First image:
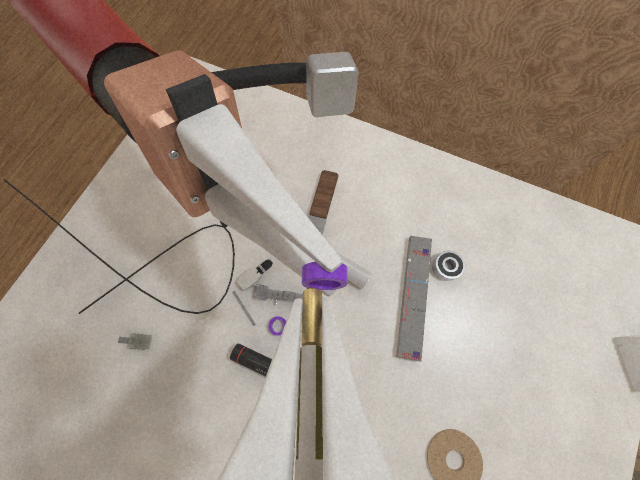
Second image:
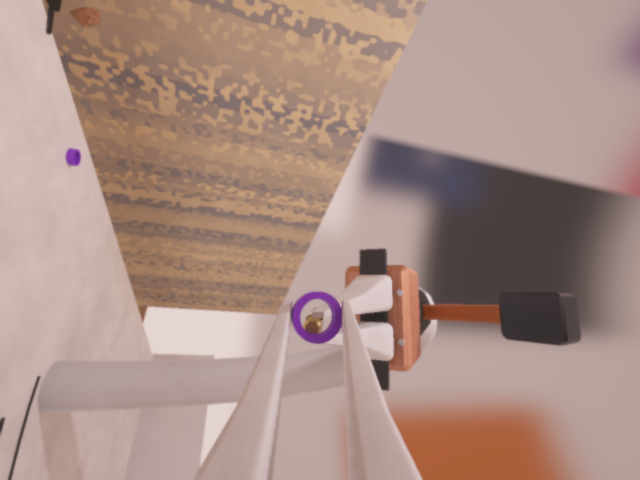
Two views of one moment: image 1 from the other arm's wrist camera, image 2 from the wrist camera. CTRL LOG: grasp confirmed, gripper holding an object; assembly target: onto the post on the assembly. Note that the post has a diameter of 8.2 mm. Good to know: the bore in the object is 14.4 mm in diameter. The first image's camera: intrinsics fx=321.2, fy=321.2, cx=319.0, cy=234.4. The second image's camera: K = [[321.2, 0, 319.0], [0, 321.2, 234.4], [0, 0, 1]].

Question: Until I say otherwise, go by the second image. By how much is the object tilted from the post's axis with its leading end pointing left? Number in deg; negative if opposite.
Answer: 11.7

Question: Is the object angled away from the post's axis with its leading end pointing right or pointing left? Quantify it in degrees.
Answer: 11.7° left

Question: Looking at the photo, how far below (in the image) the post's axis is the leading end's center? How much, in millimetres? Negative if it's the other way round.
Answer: -5
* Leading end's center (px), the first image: (324, 284)
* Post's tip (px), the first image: (312, 290)
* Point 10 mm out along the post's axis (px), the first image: (312, 270)
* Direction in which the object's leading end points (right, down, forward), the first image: [0.00, 0.91, -0.41]
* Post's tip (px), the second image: (311, 328)
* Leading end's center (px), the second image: (315, 315)
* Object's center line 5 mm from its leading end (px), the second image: (317, 316)
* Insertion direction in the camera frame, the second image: [0.02, 0.19, 0.98]
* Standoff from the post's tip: 2 mm
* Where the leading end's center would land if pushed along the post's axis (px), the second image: (315, 315)
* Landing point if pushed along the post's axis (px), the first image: (324, 288)

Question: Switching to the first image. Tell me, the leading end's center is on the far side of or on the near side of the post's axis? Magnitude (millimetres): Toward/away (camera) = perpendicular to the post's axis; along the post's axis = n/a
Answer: 1 mm to the near side

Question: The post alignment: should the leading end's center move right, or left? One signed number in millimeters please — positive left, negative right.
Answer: 5

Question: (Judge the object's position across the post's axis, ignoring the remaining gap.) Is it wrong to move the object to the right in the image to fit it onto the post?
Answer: Yes
